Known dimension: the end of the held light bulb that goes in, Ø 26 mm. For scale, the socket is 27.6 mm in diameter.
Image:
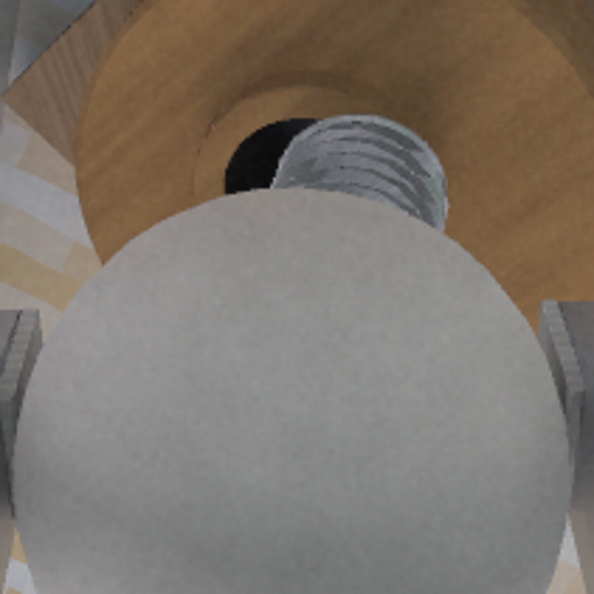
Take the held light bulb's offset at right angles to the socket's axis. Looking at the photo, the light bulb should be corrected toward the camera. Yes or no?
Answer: No
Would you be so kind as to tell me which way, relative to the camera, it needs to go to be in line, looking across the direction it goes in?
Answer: Away from the camera
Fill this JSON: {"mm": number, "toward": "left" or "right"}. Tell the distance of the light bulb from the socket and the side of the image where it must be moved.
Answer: {"mm": 7.3, "toward": "left"}
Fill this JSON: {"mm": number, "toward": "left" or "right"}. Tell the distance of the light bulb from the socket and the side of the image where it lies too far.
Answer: {"mm": 7.3, "toward": "right"}
